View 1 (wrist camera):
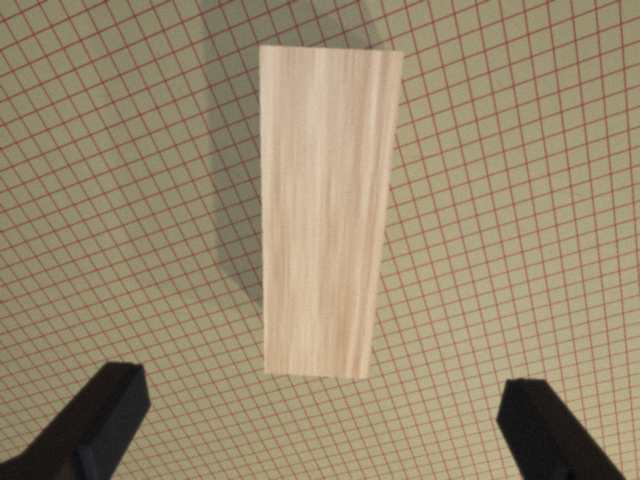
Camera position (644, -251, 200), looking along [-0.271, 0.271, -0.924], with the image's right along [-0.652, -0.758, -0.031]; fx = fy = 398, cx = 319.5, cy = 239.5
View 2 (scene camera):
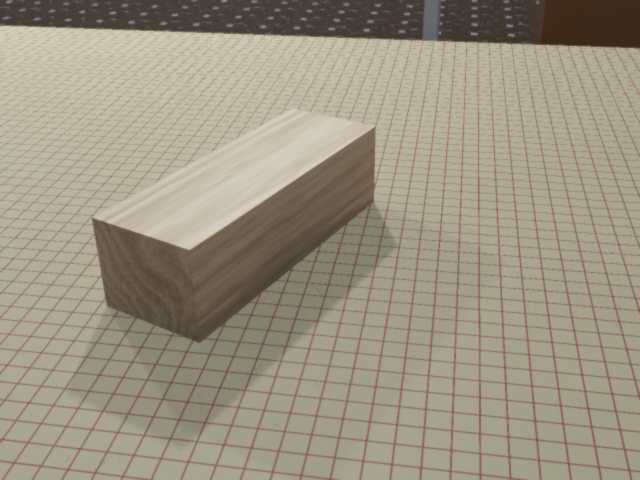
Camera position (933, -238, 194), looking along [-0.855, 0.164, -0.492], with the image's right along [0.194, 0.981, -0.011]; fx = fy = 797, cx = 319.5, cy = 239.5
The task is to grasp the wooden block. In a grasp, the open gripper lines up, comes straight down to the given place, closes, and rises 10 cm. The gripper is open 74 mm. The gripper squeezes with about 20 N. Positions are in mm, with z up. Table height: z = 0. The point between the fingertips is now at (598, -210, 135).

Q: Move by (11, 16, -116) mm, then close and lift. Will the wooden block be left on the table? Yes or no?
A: Yes

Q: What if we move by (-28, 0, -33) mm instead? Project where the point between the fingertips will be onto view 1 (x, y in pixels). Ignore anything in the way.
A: (385, 369)

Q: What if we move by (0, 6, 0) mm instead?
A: (302, 404)

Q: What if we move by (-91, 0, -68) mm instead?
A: (463, 402)

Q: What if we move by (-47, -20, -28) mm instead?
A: (482, 385)
